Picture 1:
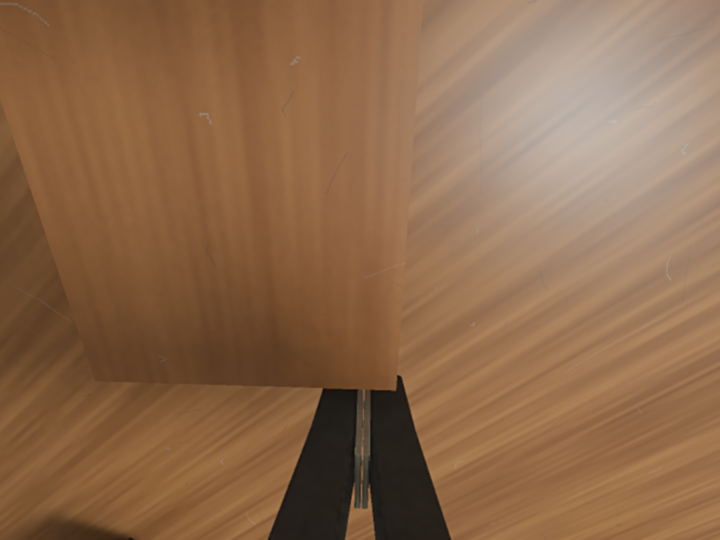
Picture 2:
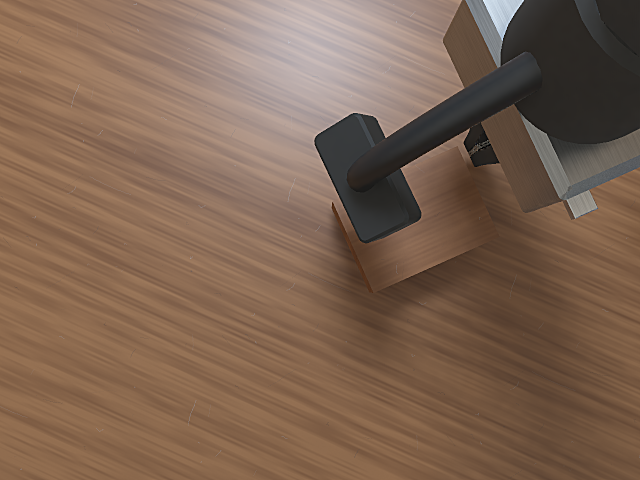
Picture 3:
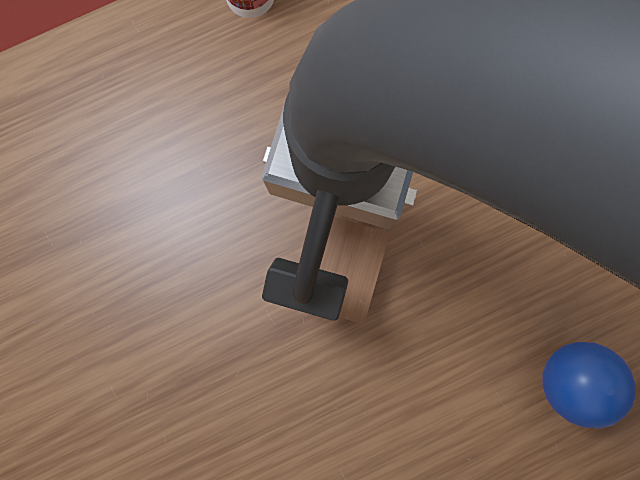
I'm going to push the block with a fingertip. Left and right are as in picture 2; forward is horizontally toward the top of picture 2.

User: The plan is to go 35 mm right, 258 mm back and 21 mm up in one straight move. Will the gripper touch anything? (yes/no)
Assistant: yes
